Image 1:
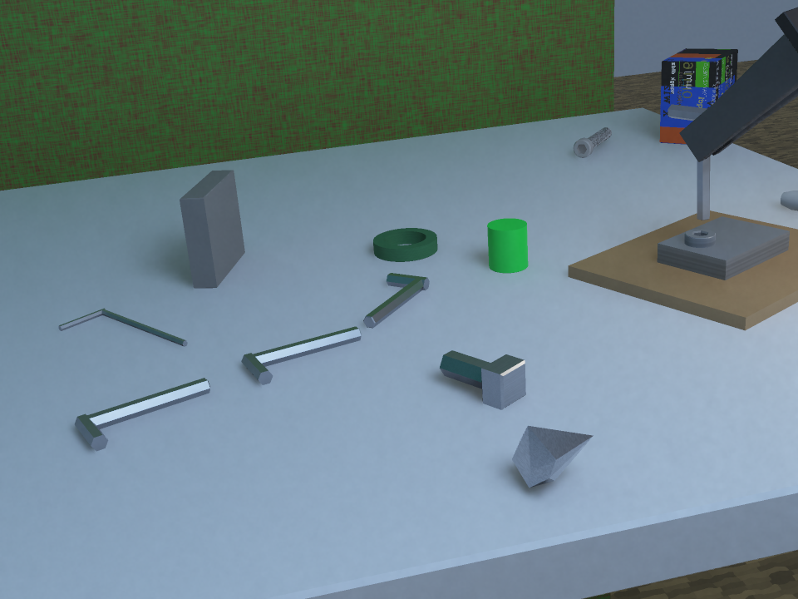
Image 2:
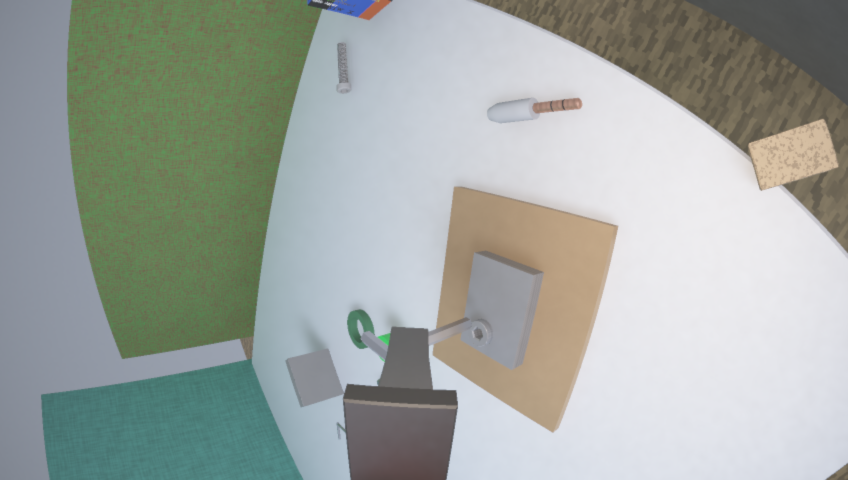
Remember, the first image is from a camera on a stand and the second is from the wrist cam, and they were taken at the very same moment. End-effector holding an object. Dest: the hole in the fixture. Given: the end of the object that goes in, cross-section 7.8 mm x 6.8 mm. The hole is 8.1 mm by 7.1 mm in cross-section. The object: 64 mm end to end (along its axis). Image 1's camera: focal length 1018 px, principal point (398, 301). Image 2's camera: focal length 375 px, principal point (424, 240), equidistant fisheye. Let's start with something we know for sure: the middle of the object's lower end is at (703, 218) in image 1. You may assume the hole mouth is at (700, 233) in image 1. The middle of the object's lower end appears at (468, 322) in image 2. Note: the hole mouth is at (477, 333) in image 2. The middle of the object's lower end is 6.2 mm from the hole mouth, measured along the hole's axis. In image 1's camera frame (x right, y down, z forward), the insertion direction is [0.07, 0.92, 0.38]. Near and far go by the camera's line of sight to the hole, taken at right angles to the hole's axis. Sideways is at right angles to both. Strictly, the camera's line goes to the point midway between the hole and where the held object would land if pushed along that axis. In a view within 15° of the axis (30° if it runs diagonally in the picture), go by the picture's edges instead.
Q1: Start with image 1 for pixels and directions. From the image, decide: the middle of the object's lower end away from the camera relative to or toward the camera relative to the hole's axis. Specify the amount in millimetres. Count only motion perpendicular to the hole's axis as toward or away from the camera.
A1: Away, 8.6 mm
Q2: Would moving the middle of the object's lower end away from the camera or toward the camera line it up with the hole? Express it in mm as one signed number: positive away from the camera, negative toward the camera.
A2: -8.6
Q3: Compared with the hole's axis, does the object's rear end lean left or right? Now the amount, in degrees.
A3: Left, 2°
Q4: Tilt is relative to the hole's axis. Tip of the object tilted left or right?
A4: Right
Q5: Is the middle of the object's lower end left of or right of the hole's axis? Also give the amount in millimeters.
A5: Right, 1.4 mm
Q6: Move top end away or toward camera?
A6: away
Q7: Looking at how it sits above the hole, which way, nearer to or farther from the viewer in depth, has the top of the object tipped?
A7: Toward the viewer
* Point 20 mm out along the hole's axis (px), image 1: (701, 199)
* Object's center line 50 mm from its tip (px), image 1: (703, 132)
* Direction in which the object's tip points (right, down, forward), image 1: [0.12, 0.91, 0.41]
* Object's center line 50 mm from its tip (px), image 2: (403, 348)
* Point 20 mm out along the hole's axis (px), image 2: (454, 342)
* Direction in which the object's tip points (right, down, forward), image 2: [0.76, -0.14, 0.63]
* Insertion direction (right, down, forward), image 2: [0.76, -0.09, 0.65]
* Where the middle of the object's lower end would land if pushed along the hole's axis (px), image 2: (475, 320)
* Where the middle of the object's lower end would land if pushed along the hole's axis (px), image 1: (702, 228)
